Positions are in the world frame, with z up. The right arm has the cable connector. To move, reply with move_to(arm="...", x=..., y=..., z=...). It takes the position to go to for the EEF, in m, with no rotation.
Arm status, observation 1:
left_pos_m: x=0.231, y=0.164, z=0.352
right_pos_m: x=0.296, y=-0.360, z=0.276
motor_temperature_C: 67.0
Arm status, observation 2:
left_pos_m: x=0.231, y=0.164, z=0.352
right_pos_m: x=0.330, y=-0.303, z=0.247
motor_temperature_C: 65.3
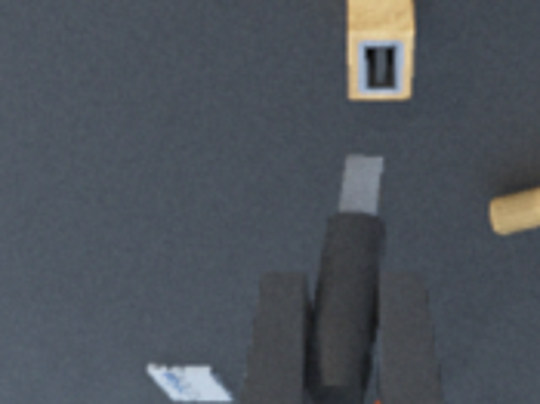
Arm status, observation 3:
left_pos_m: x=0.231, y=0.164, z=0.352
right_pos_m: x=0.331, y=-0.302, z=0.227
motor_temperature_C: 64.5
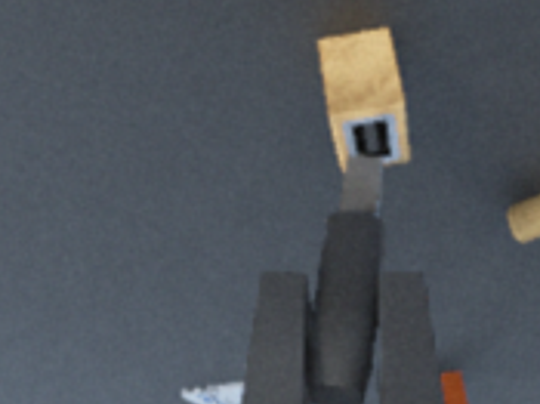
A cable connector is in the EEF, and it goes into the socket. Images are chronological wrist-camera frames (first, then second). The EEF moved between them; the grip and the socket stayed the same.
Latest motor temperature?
64.5 C
